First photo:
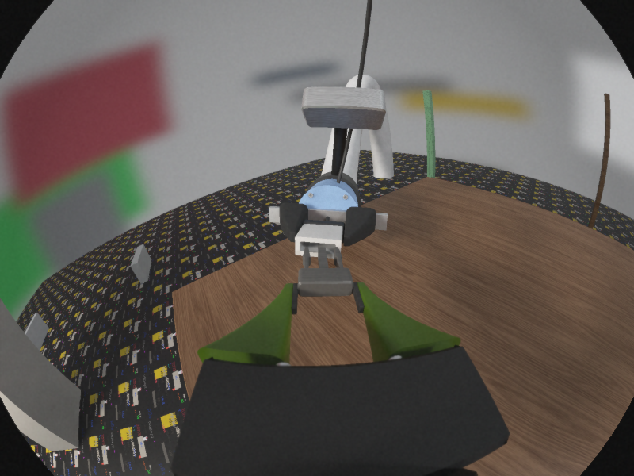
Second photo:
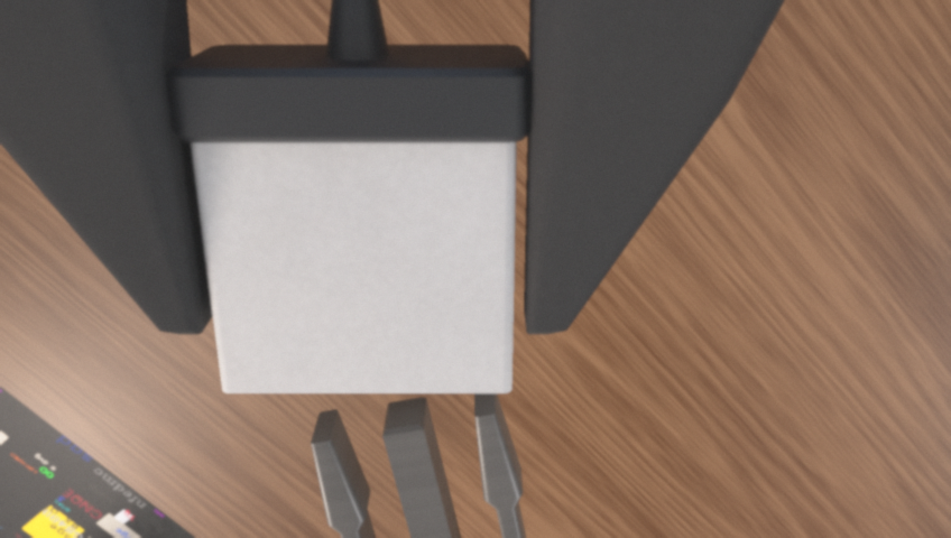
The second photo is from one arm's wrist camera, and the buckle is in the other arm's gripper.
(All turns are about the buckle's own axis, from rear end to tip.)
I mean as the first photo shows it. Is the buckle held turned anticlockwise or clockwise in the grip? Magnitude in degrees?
0.0 degrees
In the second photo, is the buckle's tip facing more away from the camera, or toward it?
Toward
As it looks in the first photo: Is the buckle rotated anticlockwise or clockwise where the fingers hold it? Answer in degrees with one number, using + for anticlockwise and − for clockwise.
0.0
